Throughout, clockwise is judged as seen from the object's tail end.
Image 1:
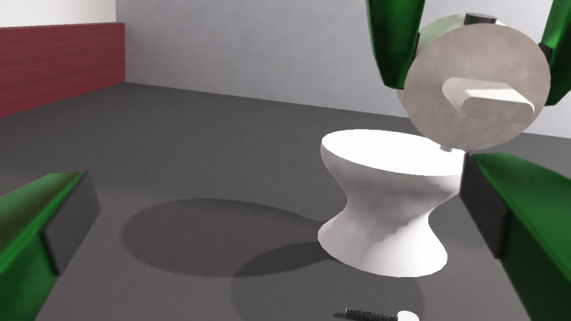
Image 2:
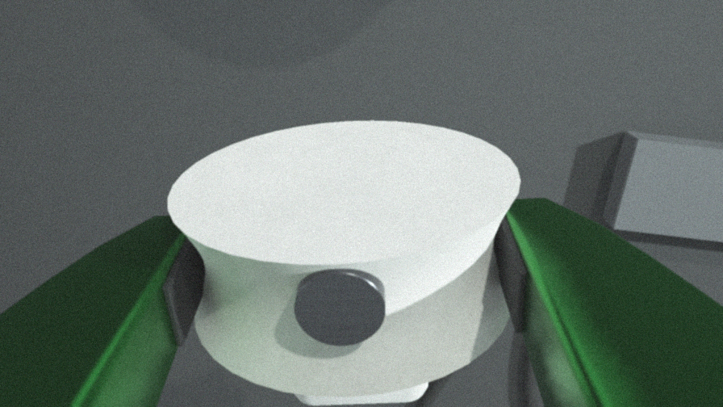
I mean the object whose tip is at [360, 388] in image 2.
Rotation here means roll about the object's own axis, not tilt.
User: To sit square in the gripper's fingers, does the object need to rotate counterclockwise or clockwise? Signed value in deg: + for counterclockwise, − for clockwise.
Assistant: 0
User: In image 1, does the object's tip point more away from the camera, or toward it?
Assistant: Toward
